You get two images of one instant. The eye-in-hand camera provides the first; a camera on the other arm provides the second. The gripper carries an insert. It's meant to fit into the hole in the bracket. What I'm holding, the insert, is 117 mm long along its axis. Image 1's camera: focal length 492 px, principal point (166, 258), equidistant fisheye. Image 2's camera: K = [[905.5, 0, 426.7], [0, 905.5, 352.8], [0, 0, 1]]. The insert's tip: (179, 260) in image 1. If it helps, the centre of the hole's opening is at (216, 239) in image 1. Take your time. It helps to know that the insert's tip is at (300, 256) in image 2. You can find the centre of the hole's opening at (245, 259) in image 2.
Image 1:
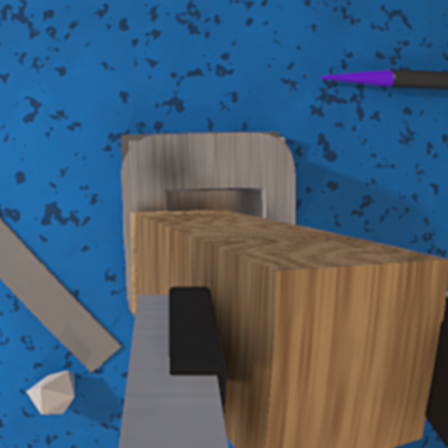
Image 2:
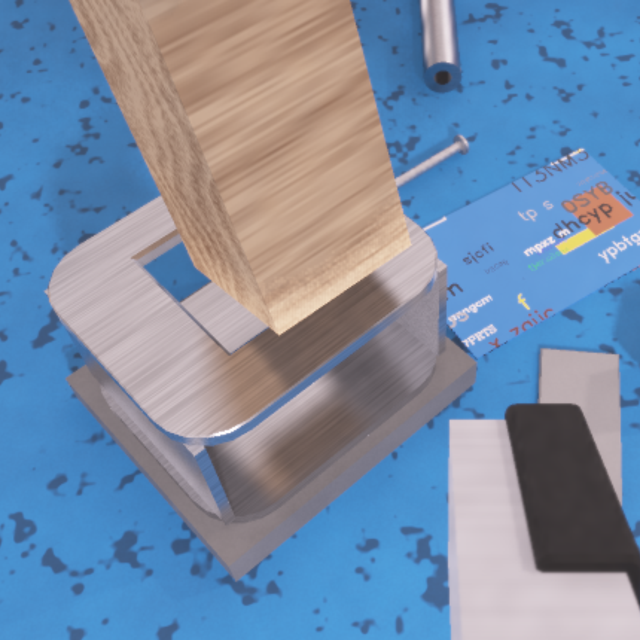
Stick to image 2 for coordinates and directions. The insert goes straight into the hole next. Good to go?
Not yet. Swing the insert's rear end 7 deg to the right and 14 deg nearer to the camera, pivoting on its leading end. Roll it 2 deg anticlockwise, as seen from its rear end. Shift the insert 13 mm to the left and 10 mm further from the camera. Then push it straight in.
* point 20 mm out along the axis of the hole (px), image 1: (221, 246)
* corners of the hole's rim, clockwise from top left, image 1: (166, 192), (263, 189), (263, 284), (169, 287)
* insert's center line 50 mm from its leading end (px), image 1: (227, 288)
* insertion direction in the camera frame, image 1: [0.01, -0.18, 0.98]
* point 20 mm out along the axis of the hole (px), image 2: (231, 204)
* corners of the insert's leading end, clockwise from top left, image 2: (195, 267), (318, 190), (411, 245), (279, 335)
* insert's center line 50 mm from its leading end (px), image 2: (230, 64)
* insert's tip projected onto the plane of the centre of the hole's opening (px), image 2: (305, 279)
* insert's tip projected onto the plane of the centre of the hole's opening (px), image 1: (179, 256)
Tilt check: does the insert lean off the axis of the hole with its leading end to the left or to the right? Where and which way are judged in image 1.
left
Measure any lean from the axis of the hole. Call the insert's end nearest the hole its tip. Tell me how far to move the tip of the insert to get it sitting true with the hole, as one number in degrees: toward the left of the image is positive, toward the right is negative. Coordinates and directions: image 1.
-15°
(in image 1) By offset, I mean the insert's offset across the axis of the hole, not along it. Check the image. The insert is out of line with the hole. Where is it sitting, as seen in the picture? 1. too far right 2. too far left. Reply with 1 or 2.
2
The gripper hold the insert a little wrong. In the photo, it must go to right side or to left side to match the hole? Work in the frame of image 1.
Right side
